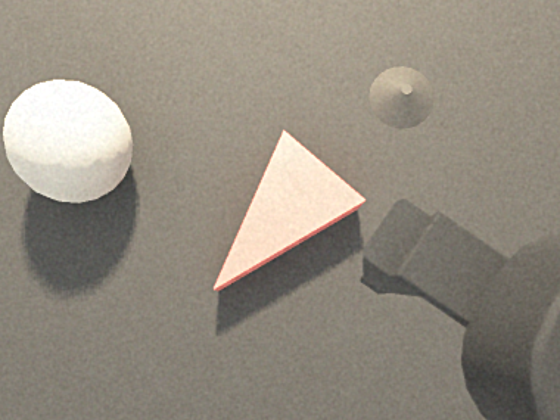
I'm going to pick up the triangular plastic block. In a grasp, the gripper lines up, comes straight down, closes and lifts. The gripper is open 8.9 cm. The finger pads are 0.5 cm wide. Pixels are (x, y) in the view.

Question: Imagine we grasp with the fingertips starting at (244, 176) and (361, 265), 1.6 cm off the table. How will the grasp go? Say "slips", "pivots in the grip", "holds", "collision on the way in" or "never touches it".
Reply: holds
